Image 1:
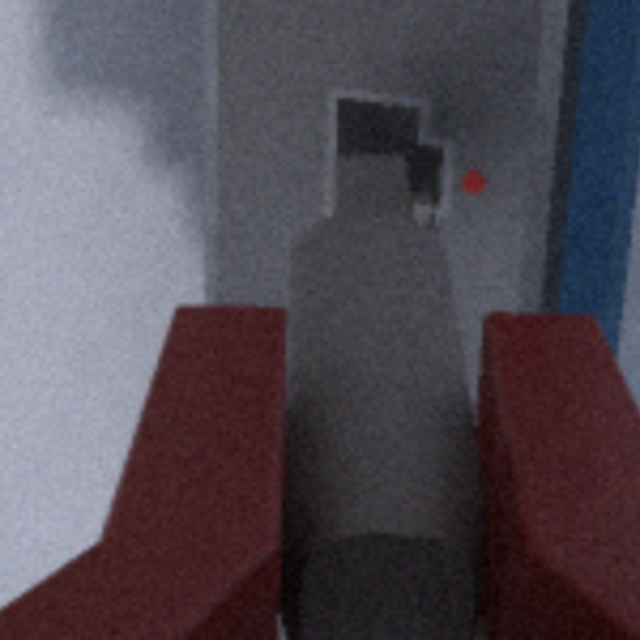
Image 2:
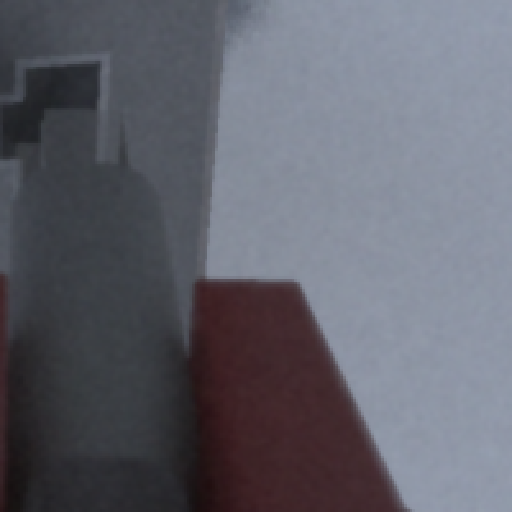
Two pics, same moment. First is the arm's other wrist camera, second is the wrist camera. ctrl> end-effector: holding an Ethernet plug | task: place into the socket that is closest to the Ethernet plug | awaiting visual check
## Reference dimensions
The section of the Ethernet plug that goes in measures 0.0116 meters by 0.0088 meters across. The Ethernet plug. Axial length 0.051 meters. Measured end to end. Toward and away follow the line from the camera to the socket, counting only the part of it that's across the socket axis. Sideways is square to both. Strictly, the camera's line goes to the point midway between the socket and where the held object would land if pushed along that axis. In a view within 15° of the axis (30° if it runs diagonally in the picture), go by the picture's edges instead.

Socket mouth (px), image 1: [375, 167]
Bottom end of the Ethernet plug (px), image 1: [361, 219]
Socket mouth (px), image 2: [60, 126]
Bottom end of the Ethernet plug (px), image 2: [79, 170]
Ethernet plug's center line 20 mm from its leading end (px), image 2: [87, 285]
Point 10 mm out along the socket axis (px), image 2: [94, 172]
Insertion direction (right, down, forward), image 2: [-0.25, -0.40, 0.88]
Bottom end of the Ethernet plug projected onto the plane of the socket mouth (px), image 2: [47, 125]
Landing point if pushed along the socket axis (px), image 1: [389, 172]
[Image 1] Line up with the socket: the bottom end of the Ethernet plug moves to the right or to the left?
Left
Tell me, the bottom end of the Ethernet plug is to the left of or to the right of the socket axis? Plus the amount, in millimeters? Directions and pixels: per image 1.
Right, 1.2 mm
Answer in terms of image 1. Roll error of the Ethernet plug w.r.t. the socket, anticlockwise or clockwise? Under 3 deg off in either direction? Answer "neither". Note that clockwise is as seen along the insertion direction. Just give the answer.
neither
